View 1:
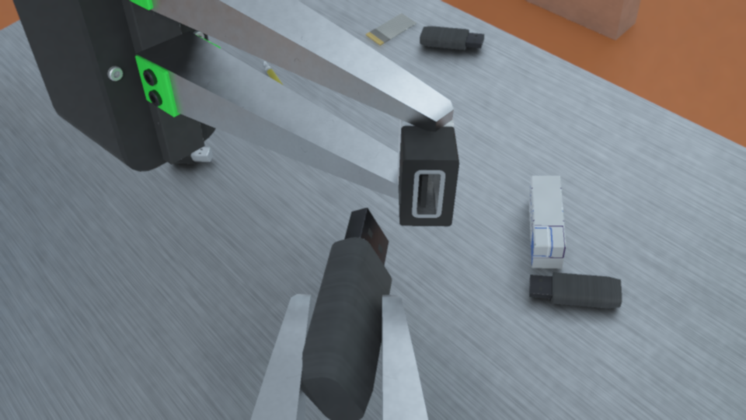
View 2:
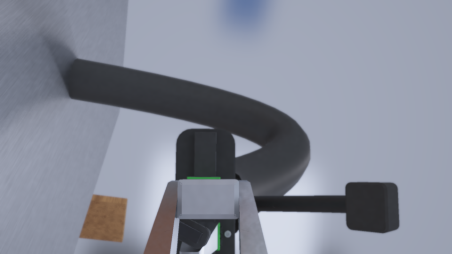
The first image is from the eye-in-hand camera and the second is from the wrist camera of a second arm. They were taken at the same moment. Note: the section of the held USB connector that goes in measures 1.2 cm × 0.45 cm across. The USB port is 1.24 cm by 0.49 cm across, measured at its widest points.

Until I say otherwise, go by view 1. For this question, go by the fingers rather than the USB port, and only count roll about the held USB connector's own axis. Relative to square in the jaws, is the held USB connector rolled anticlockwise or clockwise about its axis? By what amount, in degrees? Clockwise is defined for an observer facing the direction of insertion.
27 degrees anticlockwise
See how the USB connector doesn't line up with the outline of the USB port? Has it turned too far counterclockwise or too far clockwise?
counterclockwise
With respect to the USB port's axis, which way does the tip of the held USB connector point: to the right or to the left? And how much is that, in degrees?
8 degrees right
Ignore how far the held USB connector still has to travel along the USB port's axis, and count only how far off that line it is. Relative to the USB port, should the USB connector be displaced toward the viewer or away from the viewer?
Toward the viewer
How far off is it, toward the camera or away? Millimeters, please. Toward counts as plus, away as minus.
-8.8 mm
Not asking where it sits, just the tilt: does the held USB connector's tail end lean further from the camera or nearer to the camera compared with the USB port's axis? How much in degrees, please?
0 degrees
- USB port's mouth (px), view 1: (428, 194)
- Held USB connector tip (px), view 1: (370, 226)
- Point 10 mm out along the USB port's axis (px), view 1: (430, 224)
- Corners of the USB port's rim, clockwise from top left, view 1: (419, 173), (441, 173), (436, 214), (416, 214)
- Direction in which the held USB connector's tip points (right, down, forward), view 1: [0.15, -0.67, 0.73]
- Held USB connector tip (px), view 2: (185, 231)
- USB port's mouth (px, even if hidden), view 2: (210, 195)
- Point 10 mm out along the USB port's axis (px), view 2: (211, 194)
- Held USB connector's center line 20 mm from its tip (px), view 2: (189, 231)
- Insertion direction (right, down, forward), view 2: [0.00, -0.13, -0.99]
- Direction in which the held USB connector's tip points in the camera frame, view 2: [0.01, -0.27, -0.96]
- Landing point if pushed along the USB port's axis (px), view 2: (185, 231)
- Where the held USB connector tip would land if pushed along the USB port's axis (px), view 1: (370, 224)
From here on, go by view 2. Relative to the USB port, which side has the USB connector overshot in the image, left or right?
Left
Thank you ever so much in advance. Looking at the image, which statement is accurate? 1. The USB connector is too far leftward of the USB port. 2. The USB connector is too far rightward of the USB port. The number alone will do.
1
